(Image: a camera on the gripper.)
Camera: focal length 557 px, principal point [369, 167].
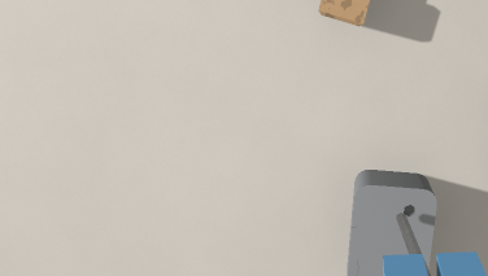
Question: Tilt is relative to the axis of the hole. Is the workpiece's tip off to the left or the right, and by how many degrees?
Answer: The left, 3°

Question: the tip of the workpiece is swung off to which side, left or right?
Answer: left

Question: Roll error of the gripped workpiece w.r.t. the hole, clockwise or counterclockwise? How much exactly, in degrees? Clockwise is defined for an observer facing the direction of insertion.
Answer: Can't tell exactly from this view: somewhere between 13° clockwise and 19° counterclockwise. A closer look or another angle would help.

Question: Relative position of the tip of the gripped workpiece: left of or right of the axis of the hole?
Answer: left

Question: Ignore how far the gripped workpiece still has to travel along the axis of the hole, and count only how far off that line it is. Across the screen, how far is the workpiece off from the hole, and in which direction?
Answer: 2.9 mm to the left

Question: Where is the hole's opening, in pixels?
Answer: [409, 210]

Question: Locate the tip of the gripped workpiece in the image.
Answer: [401, 217]

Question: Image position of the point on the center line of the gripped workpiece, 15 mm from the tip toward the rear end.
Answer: [408, 235]

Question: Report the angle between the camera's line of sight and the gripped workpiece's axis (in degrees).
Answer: 21

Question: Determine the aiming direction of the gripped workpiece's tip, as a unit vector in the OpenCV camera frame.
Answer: [-0.08, -0.25, 0.97]

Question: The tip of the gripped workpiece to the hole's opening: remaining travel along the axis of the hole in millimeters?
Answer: 4.2 mm

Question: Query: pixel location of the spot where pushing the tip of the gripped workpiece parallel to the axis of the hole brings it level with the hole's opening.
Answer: [400, 212]

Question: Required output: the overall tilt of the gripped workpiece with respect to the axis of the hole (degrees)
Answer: 3
